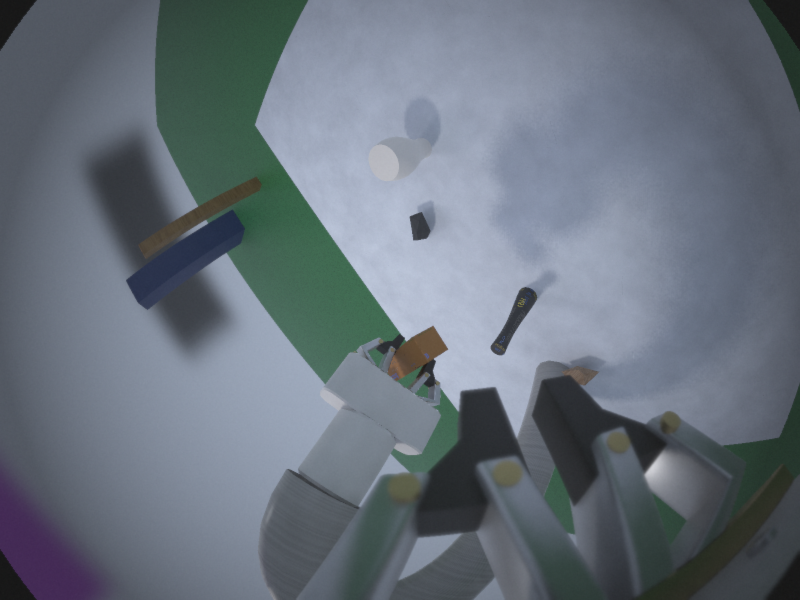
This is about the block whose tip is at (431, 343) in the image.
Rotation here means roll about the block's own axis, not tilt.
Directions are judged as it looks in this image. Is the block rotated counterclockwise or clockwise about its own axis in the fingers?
clockwise
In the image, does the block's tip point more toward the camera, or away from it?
toward
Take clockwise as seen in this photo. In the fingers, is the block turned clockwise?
yes
